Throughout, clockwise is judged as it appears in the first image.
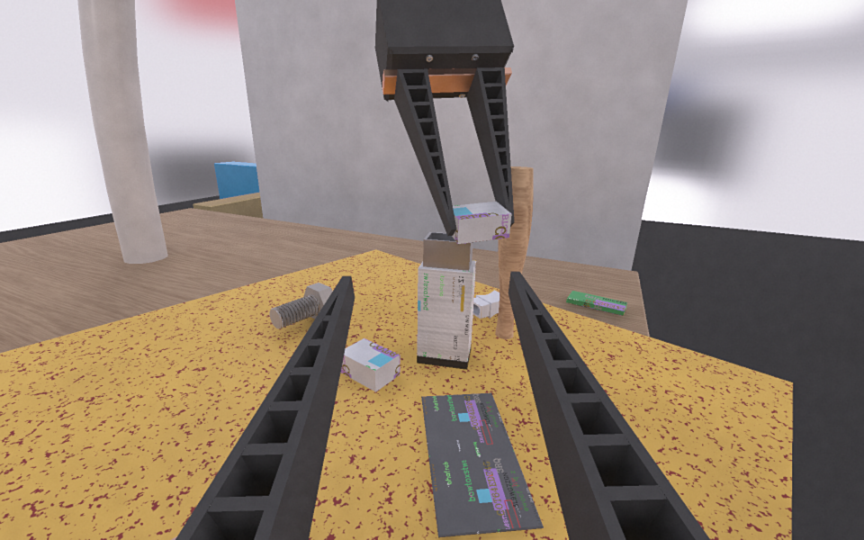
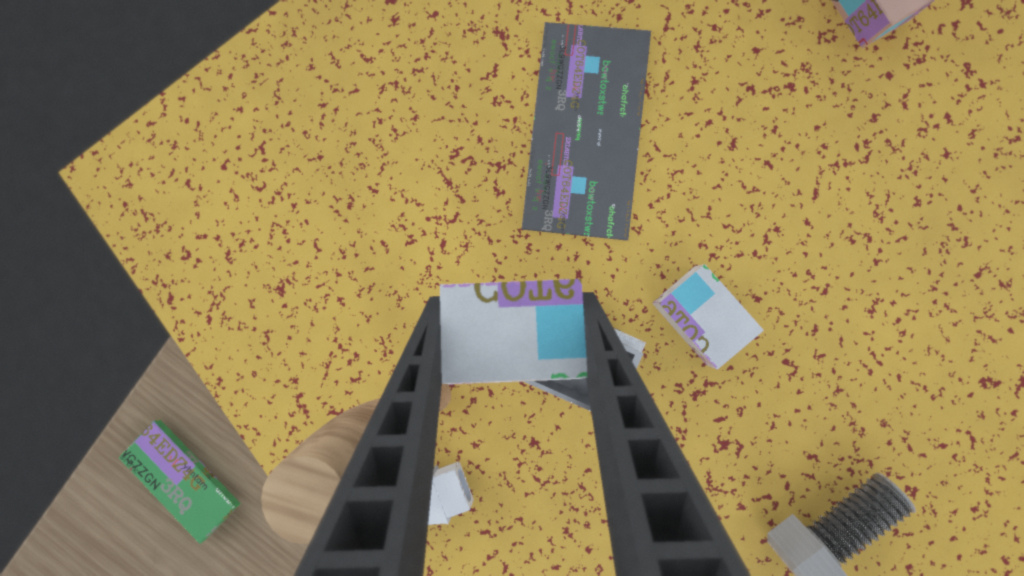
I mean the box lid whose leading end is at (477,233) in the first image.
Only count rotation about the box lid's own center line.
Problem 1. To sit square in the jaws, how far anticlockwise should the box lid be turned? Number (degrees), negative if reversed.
-0.9
